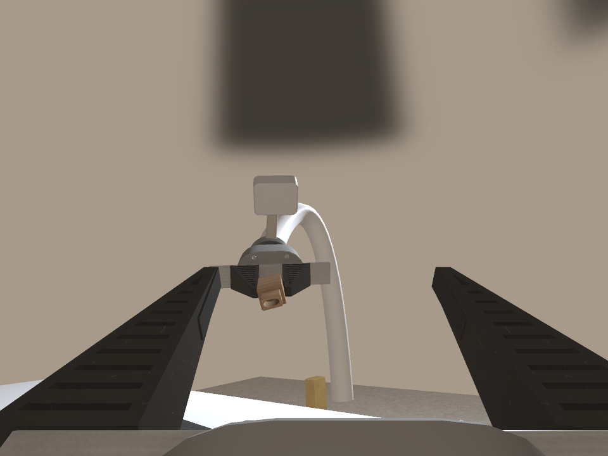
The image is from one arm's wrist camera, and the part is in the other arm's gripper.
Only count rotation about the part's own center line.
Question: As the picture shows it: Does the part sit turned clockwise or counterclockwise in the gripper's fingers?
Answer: counterclockwise
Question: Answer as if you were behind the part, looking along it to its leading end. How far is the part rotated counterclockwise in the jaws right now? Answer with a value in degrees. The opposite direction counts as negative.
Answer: -12.7
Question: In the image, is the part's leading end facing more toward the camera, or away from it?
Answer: toward
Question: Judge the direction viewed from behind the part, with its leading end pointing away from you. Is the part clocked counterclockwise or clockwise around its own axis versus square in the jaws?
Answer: clockwise
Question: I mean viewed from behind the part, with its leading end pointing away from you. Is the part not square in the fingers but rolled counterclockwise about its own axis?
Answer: no
